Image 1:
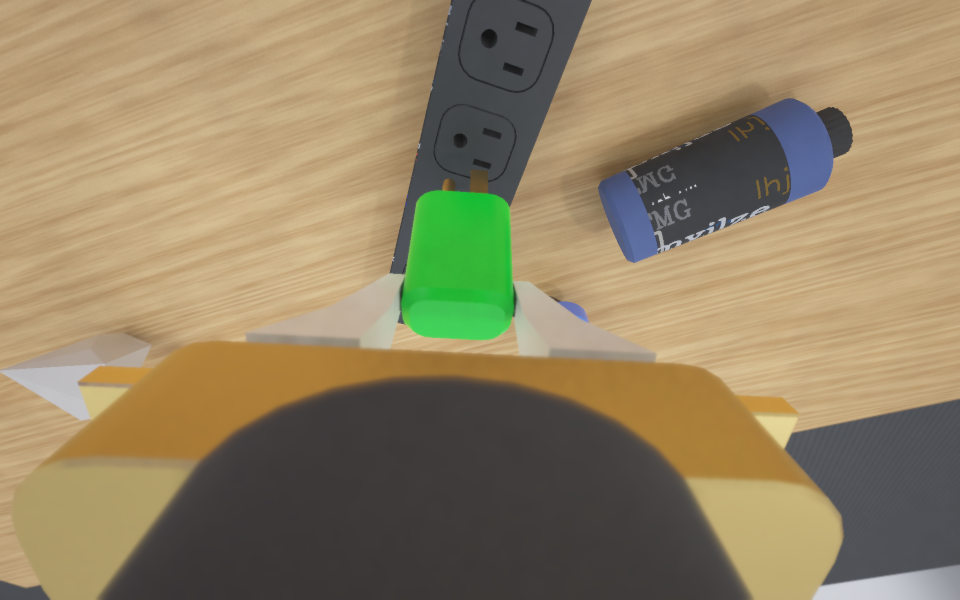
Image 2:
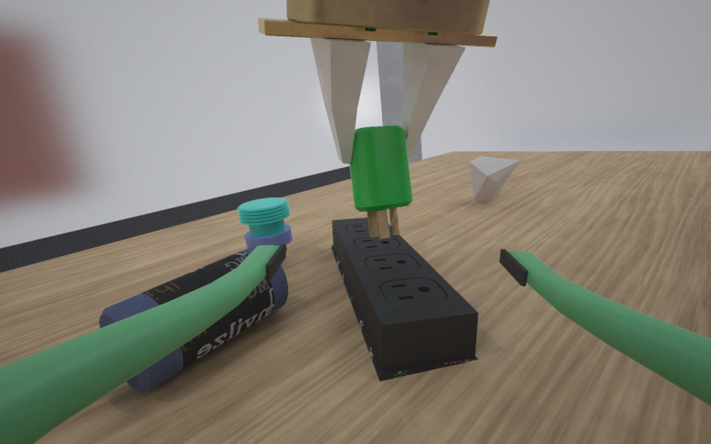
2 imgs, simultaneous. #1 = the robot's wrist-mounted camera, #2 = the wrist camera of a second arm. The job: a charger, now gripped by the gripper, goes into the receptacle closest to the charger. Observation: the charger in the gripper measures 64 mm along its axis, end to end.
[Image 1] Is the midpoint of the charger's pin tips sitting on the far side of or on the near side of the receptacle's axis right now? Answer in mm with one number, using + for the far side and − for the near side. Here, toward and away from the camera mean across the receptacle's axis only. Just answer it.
10
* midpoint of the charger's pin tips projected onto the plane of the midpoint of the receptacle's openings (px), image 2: (387, 256)

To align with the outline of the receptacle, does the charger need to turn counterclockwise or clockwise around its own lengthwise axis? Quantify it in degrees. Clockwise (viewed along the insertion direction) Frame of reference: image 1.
13 degrees clockwise

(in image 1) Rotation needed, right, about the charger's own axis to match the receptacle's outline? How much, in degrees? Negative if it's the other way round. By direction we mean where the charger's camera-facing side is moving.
13

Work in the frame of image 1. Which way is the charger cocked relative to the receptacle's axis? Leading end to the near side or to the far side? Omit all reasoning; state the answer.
near side
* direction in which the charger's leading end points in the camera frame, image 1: [0.01, -0.79, 0.61]
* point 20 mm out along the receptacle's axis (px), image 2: (391, 230)
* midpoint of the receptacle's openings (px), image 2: (391, 263)
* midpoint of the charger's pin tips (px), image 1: (464, 183)
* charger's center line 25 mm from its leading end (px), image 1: (462, 229)
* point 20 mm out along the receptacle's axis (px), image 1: (473, 166)
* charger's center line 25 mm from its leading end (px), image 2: (382, 195)
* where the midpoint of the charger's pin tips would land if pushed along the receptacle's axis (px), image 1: (465, 170)
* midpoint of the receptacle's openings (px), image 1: (474, 145)
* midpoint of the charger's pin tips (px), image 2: (387, 237)
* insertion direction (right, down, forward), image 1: [0.00, -0.64, 0.77]
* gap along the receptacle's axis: 12 mm

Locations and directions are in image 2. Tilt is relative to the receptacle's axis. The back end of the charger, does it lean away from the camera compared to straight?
Yes

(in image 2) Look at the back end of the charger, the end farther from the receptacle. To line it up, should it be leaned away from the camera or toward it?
Toward it
